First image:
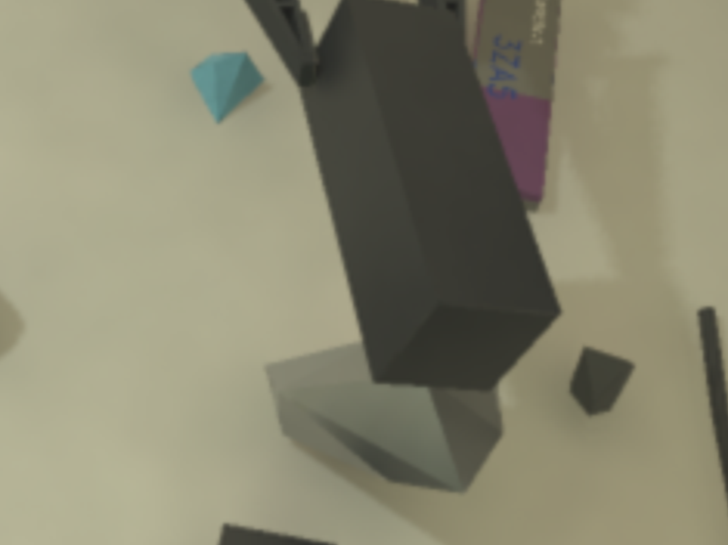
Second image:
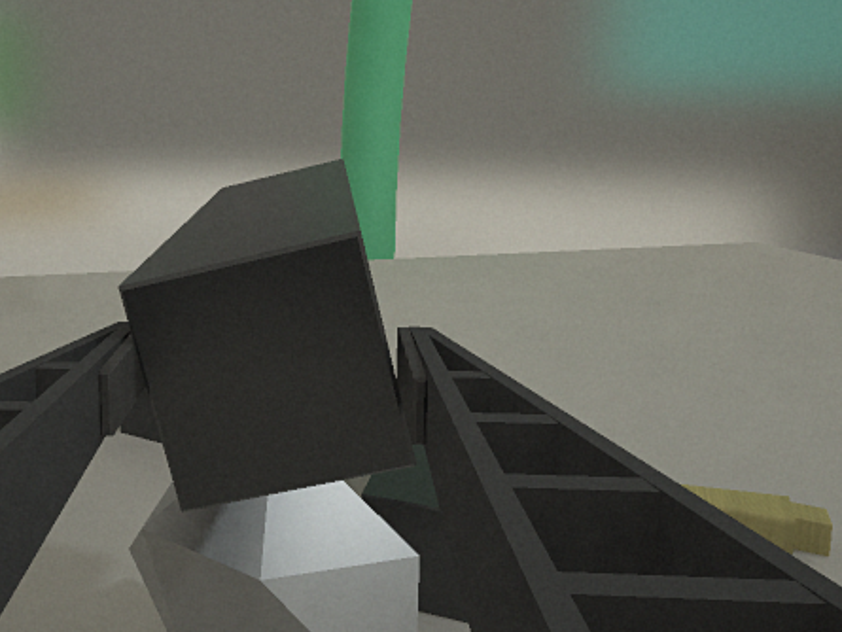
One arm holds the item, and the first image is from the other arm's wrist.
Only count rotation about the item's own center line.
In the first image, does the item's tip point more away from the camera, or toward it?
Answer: toward
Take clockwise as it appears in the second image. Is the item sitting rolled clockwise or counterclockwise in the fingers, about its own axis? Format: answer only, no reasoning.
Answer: counterclockwise
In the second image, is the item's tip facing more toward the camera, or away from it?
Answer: away
